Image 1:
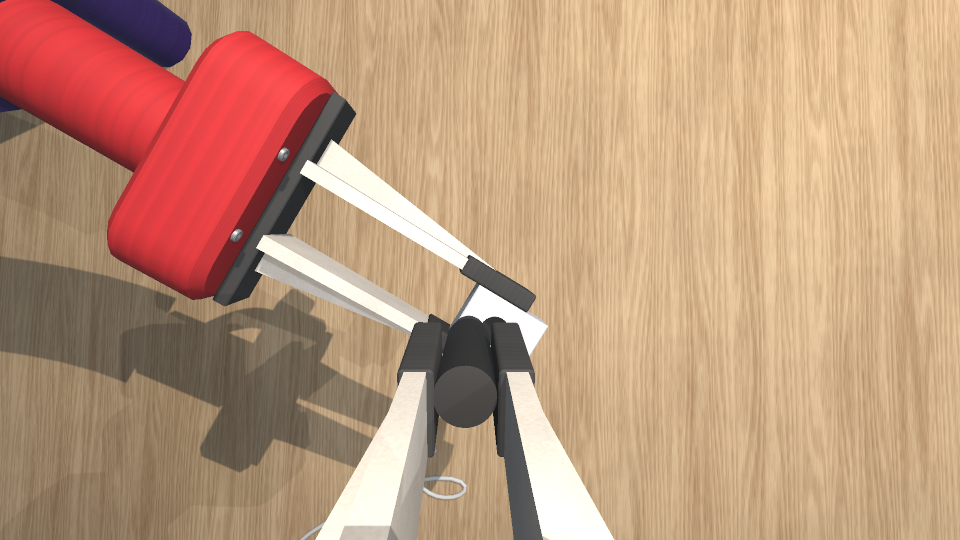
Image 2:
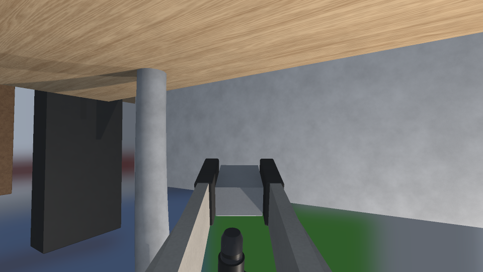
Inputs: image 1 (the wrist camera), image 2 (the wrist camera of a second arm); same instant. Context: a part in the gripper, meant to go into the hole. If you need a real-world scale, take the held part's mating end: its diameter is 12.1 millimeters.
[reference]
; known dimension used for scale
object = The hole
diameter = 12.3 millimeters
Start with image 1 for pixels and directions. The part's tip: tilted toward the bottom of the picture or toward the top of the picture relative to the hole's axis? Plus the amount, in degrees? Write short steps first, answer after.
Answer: Tip at [468, 329]
50 mm back along its center line: [466, 372]
If it were straight, that would be at [474, 370]
The difference has a component of 2.0 px toward the bottom of the picture
At about 3.63 px/mm, that's 2.0 / 3.63 = 0.6 mm
Its back end leans asin(0.6 / 50) = 1° that way, so its tip points toward the top of the picture
Answer: 1° up
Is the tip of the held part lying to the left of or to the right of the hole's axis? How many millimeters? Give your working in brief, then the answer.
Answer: Tip at [468, 329], hole at [494, 331]
Gap along the axis ≈ 12.0 mm
Pushed straight in, it lands at [467, 323]
Its miss has a component of 26.5 px to the left
Scale that way ≈ 2.43 px/mm
Offset = 26.5 / 2.43 = 10.9 mm
Answer: 10.9 mm left
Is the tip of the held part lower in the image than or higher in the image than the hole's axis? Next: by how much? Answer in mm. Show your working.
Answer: Tip at [468, 329], hole at [494, 331]
Gap along the axis ≈ 12.0 mm
Pushed straight in, it lands at [467, 323]
Its miss has a component of 8.6 px toward the top of the picture
Scale that way ≈ 2.39 px/mm
Offset = 8.6 / 2.39 = 3.6 mm
Answer: 3.6 mm higher
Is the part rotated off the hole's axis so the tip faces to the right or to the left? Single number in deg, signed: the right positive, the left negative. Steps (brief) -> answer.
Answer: Tip at [468, 329]
50 mm back along its center line: [466, 372]
If it were straight, that would be at [474, 370]
The difference has a component of 7.9 px to the left
At about 3.71 px/mm, that's 7.9 / 3.71 = 2.1 mm
Its back end leans asin(2.1 / 50) = 2° that way, so its tip points to the right
Answer: 2
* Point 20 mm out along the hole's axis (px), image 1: [499, 343]
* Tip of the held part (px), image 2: [232, 232]
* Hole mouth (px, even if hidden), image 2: [237, 201]
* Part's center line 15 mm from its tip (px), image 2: [231, 256]
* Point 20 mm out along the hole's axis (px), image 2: [237, 232]
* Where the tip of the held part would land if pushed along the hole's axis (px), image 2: [232, 212]
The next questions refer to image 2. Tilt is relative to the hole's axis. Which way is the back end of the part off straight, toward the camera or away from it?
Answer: Toward the camera, by 2°.
